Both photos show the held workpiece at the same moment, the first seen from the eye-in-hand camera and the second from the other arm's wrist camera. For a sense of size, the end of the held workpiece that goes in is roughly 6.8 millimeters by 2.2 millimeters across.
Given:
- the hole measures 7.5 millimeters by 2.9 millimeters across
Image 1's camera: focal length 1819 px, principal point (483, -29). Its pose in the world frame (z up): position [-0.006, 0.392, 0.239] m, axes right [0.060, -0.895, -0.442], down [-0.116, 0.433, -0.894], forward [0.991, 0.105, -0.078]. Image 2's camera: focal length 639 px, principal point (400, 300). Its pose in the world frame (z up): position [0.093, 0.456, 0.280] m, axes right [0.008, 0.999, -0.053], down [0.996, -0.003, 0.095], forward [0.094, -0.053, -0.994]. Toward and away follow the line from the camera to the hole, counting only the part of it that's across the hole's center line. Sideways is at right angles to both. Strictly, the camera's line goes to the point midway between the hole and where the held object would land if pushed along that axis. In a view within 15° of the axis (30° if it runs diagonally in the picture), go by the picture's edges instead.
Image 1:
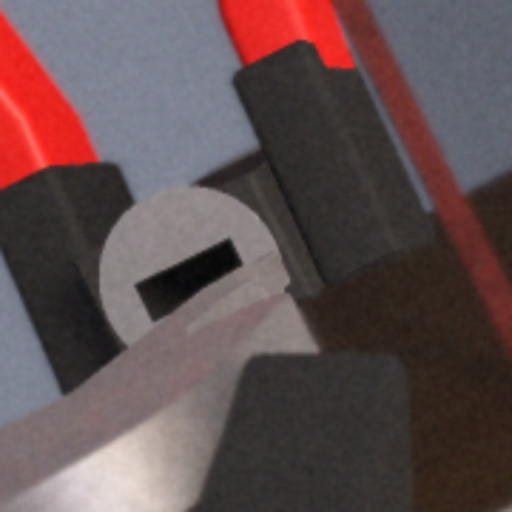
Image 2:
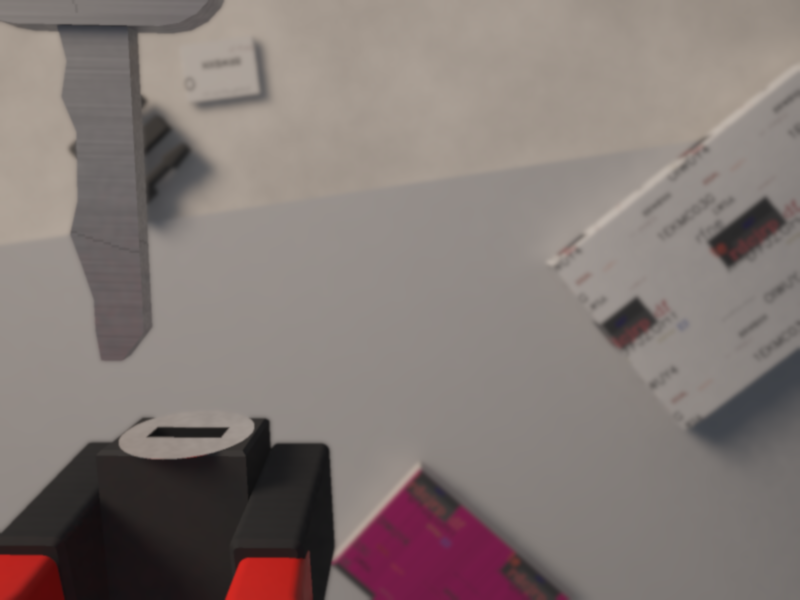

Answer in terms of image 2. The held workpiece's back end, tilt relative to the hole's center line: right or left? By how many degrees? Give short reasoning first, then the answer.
Leading end at (116, 358)
30 mm back along its center line: (96, 39)
If it were straight, that would be at (87, 40)
The difference has a component of 9.2 px right
At about 12.14 px/mm, that's 9.2 / 12.14 = 0.8 mm
Its back end leans asin(0.8 / 30) = 2° that way, so its leading end points left
=> 2° right
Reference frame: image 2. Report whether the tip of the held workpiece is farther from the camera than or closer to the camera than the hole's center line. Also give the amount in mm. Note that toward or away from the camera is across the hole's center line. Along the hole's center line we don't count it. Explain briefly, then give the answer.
Image 2: leading end at (116, 358), hole at (188, 432)
Image 1: leading end at (269, 271), hole at (191, 280)
Let g be the gap along the axis, d the offset away from image 2's camera, and s the offset to the right in image 2
s ≈ -6.1 mm
In image 2 it looks 8.1 mm out along the axis: 0.94 g + 0.34 d + 0.02 s = 8.1
In image 1 it looks 2.8 mm across the axis (down is positive): 0.98 d + 0.18 s = 2.8
Solving: g = 7.3 mm, d = 4.0 mm
=> 4.0 mm farther
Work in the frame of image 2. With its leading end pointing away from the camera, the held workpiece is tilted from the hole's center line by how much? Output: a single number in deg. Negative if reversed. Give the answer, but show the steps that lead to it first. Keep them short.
If it were straight, the held workpiece would be seen about 77° from end-on
It's seen about 75° from end-on
Its back end leans 77 - 75 = 2° closer to the camera, so its leading end points farther from the camera
=> +2
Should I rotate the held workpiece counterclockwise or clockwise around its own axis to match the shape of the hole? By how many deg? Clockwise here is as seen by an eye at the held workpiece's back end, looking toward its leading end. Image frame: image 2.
1° clockwise
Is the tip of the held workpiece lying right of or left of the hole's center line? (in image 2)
left
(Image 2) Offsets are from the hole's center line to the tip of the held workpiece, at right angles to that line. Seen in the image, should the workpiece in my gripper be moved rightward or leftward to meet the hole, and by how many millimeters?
Rightward, 6.1 mm
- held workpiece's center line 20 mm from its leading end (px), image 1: (174, 354)
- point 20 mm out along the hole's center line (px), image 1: (101, 357)
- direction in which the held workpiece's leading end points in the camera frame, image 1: [0.13, -0.05, 0.99]
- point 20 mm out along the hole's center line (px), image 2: (174, 230)
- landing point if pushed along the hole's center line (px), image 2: (122, 428)
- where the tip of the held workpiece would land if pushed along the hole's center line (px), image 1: (292, 248)
